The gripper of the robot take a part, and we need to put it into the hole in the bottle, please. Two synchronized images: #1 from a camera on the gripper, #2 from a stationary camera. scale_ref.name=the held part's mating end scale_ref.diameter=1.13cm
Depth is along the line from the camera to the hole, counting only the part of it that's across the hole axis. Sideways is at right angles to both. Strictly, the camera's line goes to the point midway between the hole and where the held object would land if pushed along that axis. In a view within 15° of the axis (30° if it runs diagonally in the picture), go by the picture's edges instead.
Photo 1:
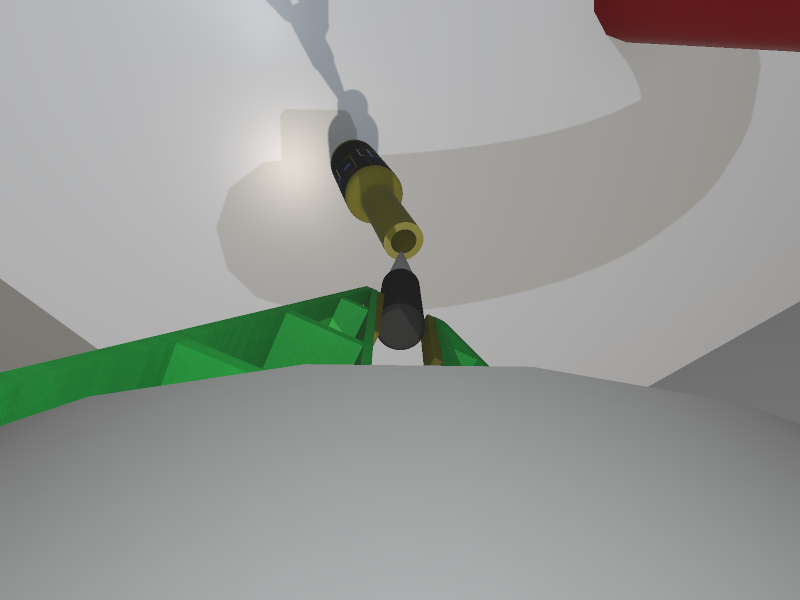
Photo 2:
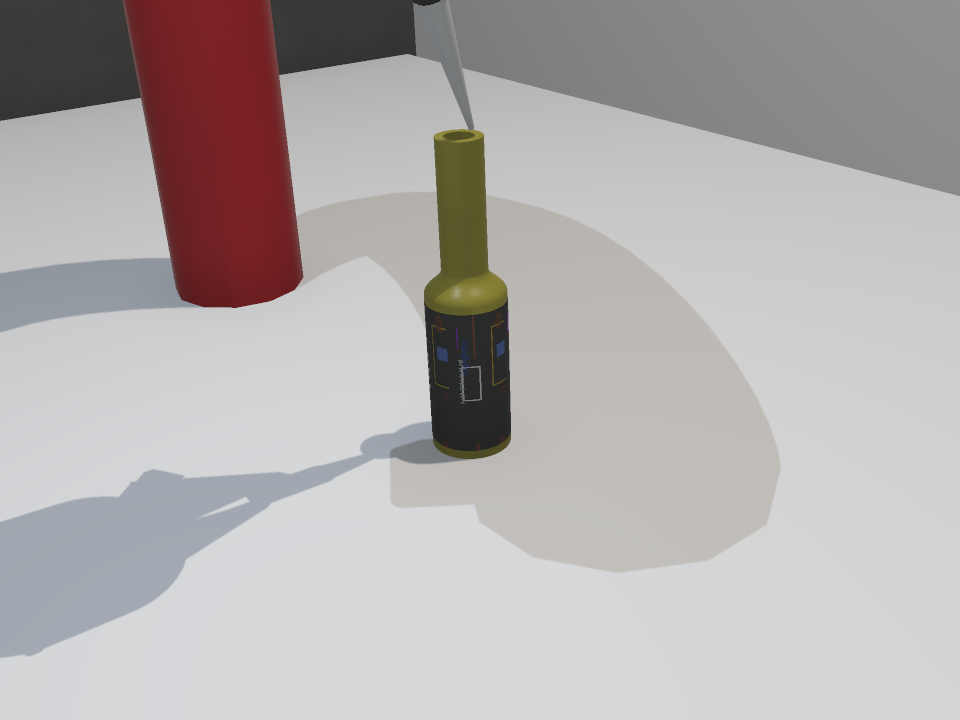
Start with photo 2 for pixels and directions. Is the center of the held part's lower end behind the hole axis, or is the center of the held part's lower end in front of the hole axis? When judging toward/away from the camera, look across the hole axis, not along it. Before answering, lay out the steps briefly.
Photo 2: leading end at (471, 128), hole at (458, 135)
Photo 1: leading end at (401, 253), hole at (403, 241)
Let g be the gap along the axis, d the offset away from photo 2's camera, and s the offset to the right in photo 2
s ≈ 5.0 mm
In photo 2 it looks 2.4 mm out along the axis: 0.97 g + 0.25 d = 2.4
In photo 1 it looks -4.1 mm across the axis (right is positive): 0.81 d - 0.59 s = -4.1
Solving: g = 2.8 mm, d = -1.4 mm
Answer: In front
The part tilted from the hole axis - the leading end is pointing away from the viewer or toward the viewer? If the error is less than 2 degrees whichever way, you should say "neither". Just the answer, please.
Away
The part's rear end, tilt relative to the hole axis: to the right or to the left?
Left
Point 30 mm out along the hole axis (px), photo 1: (423, 272)
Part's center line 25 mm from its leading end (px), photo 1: (400, 266)
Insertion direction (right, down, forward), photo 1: [-0.26, -0.52, 0.81]
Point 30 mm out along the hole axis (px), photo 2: (455, 55)
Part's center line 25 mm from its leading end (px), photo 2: (453, 70)
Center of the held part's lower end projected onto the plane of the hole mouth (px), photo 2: (471, 136)
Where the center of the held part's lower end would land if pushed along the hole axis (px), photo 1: (399, 251)
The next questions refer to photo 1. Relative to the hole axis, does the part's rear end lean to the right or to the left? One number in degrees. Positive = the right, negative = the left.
-6
